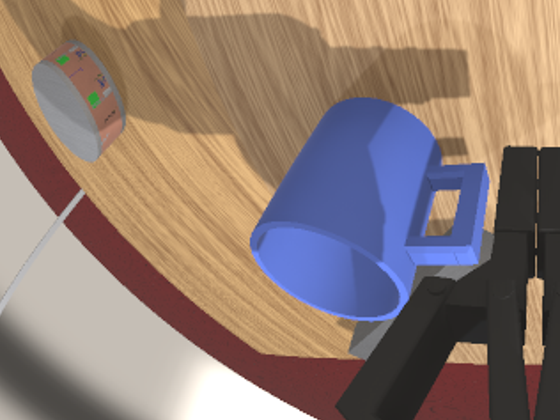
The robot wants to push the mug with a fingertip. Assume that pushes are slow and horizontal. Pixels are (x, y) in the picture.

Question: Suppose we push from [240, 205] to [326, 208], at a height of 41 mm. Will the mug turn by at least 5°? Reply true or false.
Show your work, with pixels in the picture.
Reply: In the picture, it goes mostly right.
The center of mass is at [368, 199]. Projected to the push's height, it's at [365, 207].
The push's line passes through the center of mass.
Pushing right, through the center of mass, slides it with almost no turn.
Answer: false
